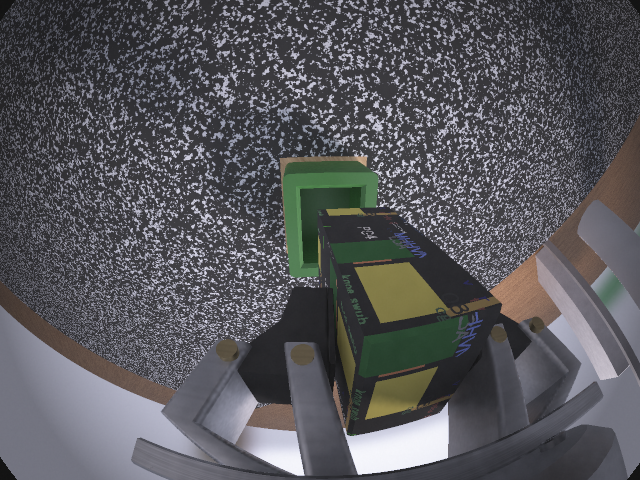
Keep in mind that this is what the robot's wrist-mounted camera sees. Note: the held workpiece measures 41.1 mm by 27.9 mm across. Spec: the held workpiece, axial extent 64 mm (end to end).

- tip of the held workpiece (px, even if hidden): (351, 255)
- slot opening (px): (331, 229)
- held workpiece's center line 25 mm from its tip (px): (369, 290)
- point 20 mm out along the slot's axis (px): (337, 248)
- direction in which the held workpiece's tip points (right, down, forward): [-0.12, -0.40, 0.91]
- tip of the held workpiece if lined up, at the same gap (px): (341, 261)
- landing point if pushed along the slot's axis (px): (339, 224)
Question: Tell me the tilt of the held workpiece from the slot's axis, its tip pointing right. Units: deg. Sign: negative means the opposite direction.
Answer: -3
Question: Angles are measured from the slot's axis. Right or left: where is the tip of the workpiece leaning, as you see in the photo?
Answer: left
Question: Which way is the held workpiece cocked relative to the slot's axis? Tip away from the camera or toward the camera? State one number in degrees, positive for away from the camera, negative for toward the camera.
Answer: 4
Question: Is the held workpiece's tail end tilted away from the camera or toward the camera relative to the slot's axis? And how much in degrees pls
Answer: toward, 4°
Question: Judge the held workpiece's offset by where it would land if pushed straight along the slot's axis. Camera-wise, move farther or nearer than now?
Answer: Farther
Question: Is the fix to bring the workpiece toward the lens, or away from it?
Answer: Away from the lens, 1.2 mm.
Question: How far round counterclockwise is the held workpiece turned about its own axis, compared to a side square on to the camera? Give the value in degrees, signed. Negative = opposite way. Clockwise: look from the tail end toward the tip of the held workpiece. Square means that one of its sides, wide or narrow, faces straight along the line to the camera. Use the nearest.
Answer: -26
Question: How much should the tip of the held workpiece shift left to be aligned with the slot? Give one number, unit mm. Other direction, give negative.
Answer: 4.9
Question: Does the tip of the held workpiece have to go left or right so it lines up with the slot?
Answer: left
